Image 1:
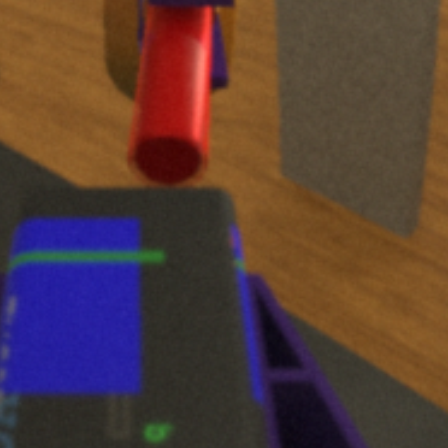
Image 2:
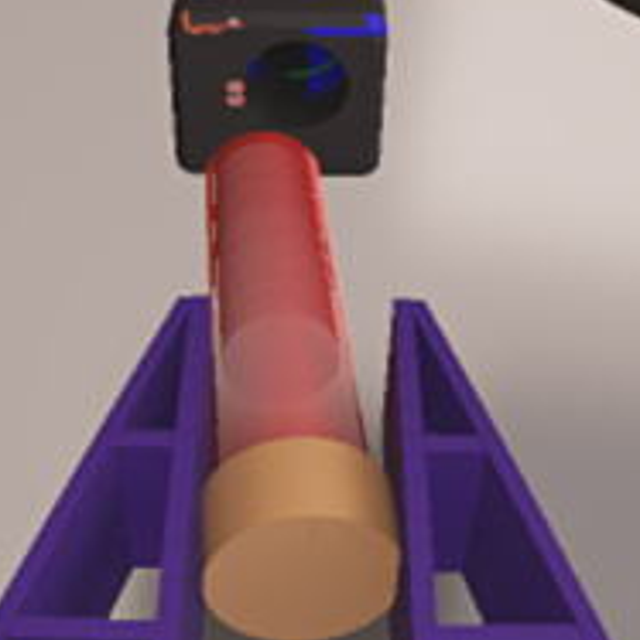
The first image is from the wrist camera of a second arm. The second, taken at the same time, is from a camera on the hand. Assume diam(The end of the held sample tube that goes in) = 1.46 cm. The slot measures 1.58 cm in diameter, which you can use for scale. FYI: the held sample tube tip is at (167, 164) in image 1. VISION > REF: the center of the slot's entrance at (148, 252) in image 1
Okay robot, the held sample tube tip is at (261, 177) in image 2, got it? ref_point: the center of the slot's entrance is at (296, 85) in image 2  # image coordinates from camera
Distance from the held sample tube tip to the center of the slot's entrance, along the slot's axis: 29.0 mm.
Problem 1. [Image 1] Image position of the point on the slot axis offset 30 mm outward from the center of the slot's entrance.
(145, 142)
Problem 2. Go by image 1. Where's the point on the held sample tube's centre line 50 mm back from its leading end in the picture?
(178, 26)
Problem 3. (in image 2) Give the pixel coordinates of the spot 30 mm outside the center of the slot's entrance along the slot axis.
(293, 206)
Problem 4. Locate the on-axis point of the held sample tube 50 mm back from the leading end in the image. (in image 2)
(290, 452)
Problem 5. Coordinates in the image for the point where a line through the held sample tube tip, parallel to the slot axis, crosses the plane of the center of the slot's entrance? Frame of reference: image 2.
(268, 62)
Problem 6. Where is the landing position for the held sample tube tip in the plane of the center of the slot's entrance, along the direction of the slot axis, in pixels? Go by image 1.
(173, 272)
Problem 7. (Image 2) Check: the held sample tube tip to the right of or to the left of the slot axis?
Left
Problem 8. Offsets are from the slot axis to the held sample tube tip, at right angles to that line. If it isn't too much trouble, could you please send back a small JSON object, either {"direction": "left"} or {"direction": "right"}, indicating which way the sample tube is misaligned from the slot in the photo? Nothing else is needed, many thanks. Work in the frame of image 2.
{"direction": "left"}
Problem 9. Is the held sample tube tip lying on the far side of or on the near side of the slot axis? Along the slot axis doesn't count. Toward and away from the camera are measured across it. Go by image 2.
Near side
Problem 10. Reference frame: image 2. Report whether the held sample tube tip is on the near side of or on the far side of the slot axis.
Near side
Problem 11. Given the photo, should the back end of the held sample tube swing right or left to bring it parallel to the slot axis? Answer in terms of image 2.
Left
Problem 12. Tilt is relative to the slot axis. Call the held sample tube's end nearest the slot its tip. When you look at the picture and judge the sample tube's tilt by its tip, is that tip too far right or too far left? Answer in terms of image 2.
The tip is too far left.
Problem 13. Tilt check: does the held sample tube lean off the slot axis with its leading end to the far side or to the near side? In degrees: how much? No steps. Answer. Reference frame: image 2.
Far side, 5°
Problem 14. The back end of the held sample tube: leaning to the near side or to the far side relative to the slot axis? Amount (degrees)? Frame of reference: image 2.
Near side, 5°
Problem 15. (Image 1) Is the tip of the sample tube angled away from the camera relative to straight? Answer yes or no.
yes
